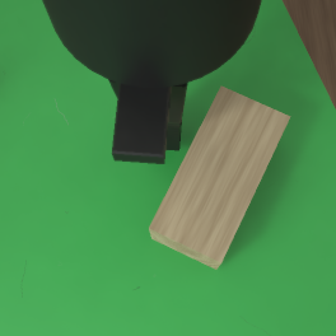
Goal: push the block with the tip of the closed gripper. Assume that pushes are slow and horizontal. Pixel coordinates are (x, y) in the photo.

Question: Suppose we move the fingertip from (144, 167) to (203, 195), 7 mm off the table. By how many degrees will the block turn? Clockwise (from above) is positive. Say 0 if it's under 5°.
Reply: -24
